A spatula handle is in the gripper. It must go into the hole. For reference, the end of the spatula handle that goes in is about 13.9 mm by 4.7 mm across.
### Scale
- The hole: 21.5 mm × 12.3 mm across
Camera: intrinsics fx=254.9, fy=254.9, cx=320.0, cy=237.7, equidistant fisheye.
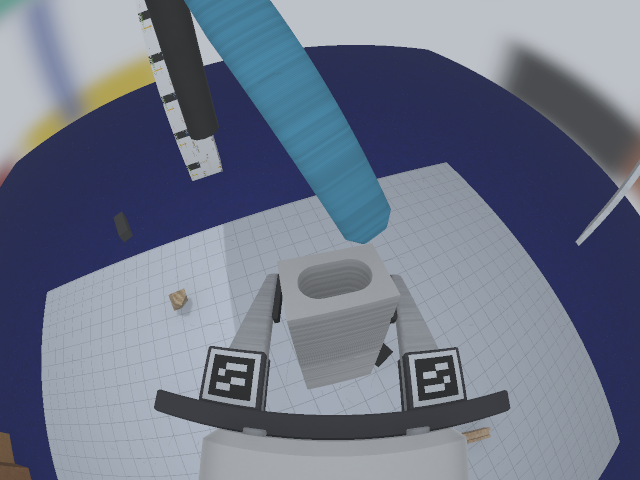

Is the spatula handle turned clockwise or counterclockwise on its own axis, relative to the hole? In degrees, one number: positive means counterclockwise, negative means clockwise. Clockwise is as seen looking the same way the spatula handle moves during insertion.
8
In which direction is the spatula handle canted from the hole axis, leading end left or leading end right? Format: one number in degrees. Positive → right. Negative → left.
28
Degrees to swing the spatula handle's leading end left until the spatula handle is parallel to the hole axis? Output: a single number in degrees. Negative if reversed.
28
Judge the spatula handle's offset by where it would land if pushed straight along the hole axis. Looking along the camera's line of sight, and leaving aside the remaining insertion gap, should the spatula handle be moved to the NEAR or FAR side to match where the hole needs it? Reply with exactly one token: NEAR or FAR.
NEAR
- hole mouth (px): [335, 277]
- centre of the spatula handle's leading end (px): [373, 233]
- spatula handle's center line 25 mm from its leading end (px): [326, 150]
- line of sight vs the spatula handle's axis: 52°
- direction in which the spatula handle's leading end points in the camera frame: [0.49, 0.68, 0.54]
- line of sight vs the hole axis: 40°
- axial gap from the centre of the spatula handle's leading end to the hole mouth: 0.0131 m
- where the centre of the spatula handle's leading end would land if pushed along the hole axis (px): [368, 268]
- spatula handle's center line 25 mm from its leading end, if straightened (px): [383, 139]
